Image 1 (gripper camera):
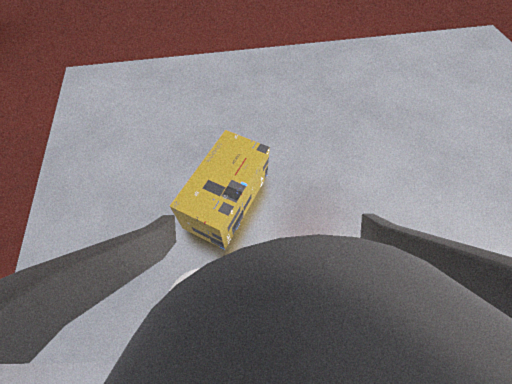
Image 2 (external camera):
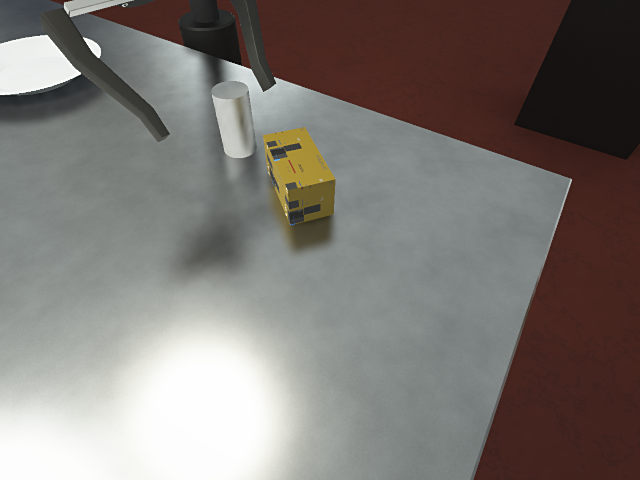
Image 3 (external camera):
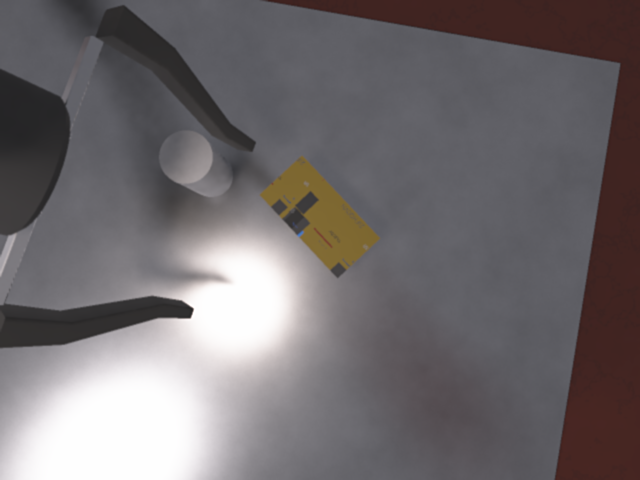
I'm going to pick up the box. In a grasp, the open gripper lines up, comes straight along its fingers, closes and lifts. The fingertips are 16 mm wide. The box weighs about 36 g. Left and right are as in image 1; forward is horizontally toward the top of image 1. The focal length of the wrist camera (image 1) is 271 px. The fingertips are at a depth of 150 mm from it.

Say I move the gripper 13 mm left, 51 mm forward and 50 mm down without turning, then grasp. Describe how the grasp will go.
A finger hits the box on the way in.
